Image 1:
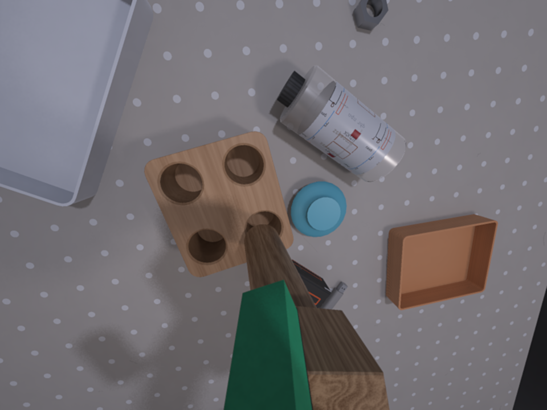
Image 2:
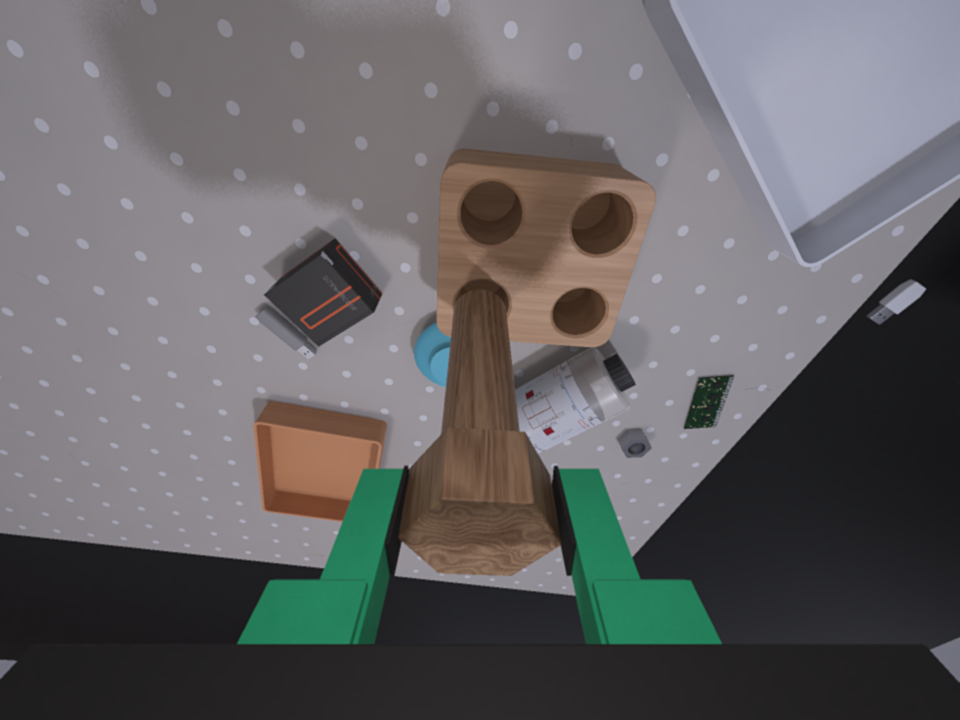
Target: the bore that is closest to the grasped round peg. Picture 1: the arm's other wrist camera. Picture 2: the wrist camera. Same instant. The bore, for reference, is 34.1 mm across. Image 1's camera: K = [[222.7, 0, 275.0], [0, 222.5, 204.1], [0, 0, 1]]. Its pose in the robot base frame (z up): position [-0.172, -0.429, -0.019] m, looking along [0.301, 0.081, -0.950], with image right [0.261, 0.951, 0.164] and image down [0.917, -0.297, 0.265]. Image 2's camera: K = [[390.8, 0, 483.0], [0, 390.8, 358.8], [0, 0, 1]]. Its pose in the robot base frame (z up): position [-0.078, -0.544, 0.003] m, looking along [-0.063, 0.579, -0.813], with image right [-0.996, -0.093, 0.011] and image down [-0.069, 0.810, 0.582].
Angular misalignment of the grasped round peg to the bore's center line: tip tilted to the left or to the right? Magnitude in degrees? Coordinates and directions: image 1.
left, 1.5°
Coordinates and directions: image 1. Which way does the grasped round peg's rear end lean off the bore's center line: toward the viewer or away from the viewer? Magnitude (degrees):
toward, 0.1°
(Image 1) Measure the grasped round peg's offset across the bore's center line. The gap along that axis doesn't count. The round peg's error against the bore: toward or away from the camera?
Away
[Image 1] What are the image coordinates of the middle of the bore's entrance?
(264, 228)
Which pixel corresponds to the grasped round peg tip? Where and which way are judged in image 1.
(261, 240)
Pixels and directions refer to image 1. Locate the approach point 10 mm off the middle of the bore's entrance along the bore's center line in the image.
(265, 233)
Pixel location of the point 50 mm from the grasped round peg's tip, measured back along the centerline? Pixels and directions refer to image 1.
(271, 272)
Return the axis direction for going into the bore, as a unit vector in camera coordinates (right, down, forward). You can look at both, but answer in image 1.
[-0.16, -0.27, 0.95]
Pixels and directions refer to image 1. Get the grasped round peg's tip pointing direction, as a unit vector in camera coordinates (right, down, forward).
[-0.19, -0.26, 0.95]
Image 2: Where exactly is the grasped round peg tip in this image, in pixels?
(479, 313)
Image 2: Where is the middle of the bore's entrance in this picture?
(482, 306)
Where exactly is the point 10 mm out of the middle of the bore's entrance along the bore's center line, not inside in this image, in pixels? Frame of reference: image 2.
(482, 313)
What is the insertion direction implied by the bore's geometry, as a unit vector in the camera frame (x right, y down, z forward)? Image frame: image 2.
[-0.01, -0.58, 0.81]
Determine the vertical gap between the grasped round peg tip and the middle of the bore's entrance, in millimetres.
19.2 mm
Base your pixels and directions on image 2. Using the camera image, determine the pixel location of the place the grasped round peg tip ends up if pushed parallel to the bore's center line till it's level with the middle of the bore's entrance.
(479, 298)
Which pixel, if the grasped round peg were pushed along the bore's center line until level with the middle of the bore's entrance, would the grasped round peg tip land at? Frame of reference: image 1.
(259, 232)
